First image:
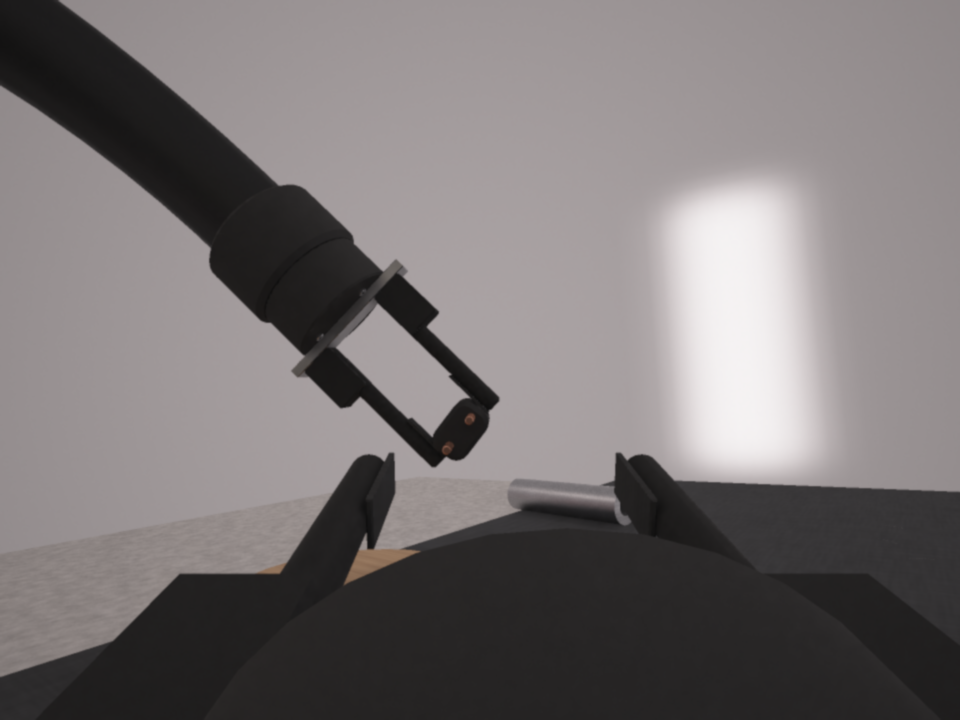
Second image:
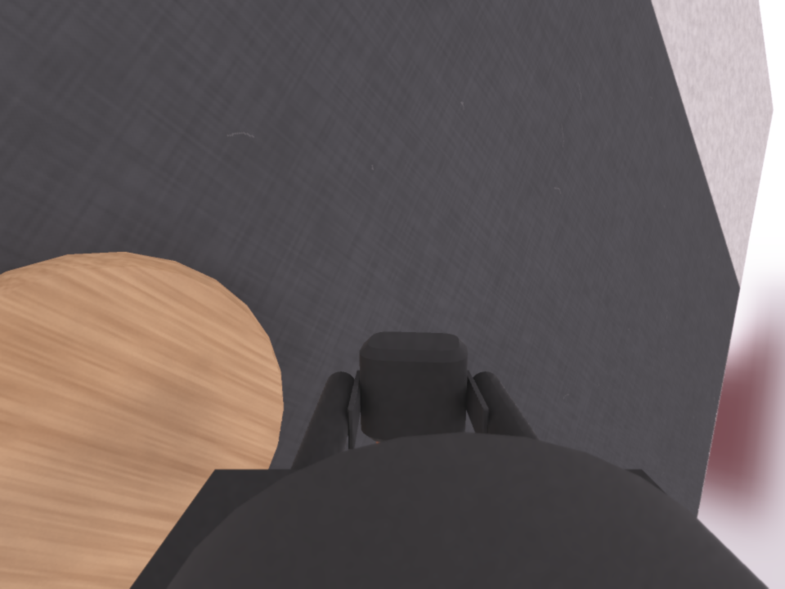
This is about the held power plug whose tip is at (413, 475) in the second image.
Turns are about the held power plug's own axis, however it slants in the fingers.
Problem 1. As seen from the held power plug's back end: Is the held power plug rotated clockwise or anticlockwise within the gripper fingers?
clockwise

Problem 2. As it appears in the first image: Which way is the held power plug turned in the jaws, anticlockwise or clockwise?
anticlockwise

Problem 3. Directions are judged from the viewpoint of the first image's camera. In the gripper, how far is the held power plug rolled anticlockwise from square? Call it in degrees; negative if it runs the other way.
6

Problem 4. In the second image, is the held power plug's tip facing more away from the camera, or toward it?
away

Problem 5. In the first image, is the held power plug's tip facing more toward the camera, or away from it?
toward
